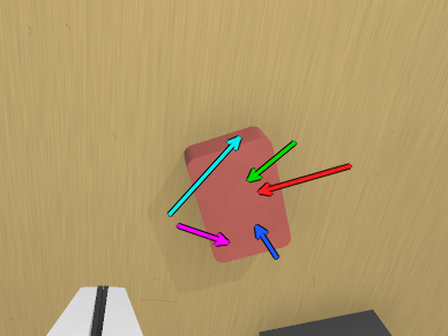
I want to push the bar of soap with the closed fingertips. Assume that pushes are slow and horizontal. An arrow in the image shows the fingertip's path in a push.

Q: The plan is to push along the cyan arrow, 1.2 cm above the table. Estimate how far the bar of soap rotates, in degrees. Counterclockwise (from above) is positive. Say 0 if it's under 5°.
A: -42
